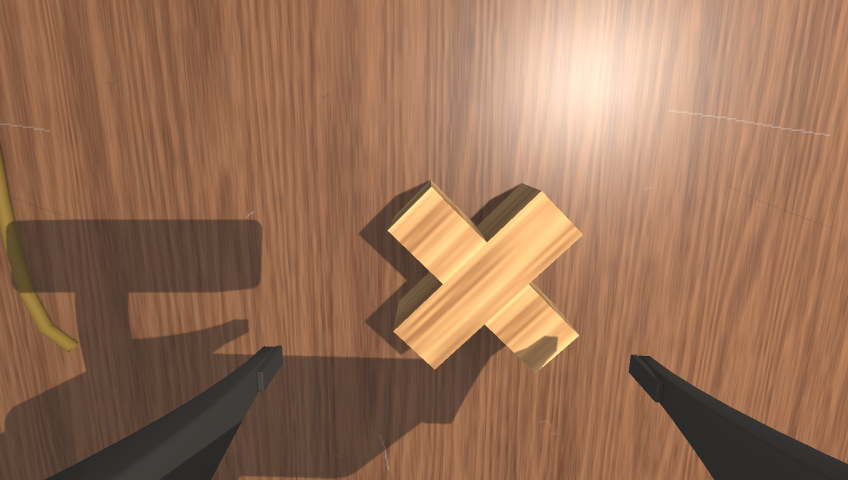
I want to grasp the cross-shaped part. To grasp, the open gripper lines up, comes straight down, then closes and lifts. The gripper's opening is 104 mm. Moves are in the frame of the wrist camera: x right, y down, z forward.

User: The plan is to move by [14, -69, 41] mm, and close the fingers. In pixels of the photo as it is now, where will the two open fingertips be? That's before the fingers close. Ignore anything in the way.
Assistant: [352, 151] and [617, 157]

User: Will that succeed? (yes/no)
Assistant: no
